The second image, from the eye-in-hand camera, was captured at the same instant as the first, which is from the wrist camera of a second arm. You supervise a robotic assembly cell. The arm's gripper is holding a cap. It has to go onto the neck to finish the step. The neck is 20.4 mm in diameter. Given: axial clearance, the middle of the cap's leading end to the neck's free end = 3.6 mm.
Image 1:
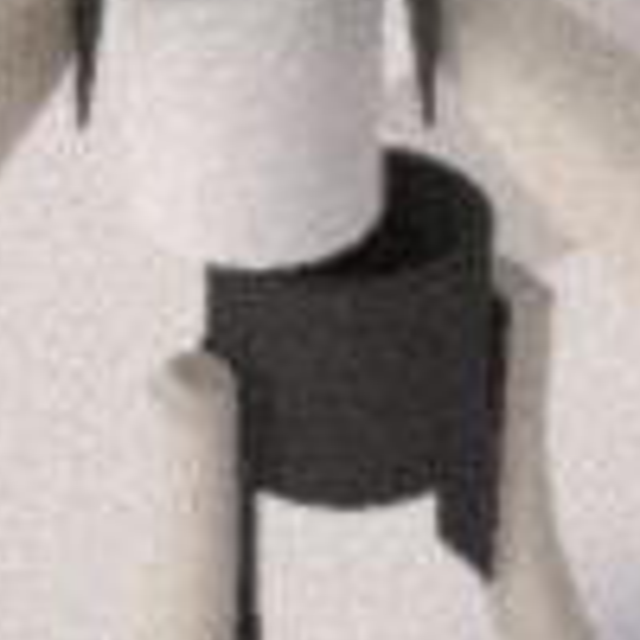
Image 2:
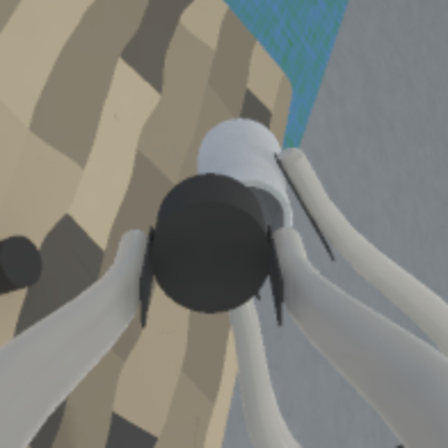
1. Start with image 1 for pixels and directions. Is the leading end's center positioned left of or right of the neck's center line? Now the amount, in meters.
Right, 0.0078 m

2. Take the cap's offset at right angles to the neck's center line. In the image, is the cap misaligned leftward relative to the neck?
No

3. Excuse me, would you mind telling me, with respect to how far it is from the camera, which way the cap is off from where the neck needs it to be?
Too far from the camera
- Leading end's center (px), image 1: (349, 210)
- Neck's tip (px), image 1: (256, 204)
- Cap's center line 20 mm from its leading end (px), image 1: (346, 402)
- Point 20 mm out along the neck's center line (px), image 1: (257, 401)
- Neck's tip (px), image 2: (249, 220)
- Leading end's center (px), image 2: (210, 224)
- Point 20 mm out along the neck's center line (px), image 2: (254, 249)
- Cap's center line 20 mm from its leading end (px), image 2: (210, 254)
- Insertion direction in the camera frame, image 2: [0.01, -0.38, 0.92]
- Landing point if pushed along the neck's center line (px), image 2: (210, 219)
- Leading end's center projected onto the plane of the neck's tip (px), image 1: (350, 173)
